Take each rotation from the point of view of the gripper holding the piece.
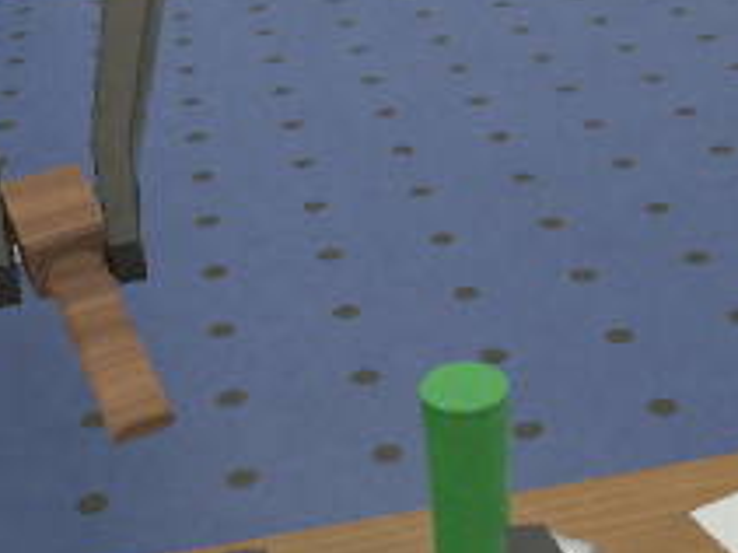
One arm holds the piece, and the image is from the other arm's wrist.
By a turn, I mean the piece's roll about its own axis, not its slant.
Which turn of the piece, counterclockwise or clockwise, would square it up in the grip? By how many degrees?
clockwise, 1°
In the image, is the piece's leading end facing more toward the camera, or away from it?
toward
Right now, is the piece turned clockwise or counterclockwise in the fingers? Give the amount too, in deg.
counterclockwise, 1°
